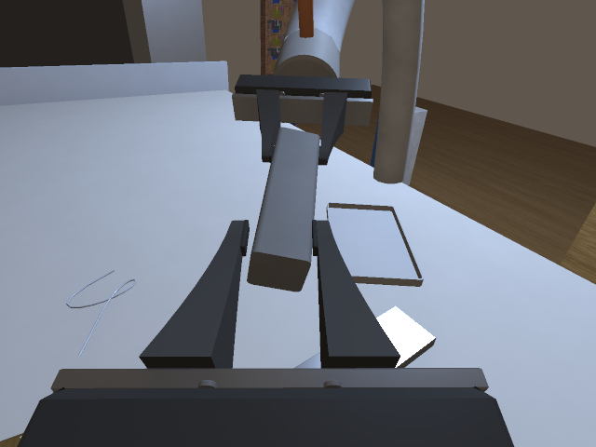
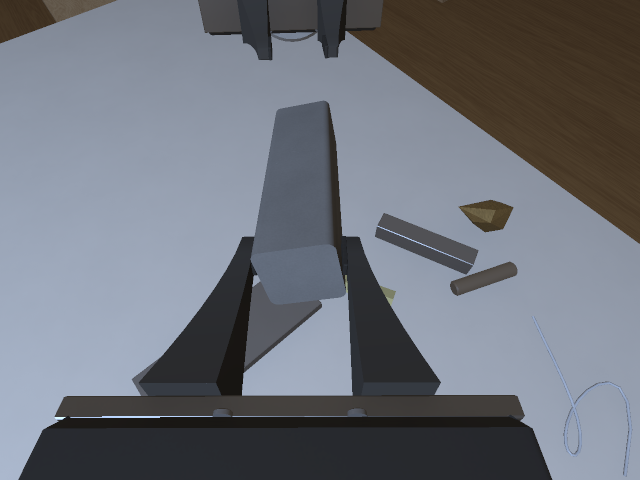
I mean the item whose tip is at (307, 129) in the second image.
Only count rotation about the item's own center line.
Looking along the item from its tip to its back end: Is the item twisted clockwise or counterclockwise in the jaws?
clockwise
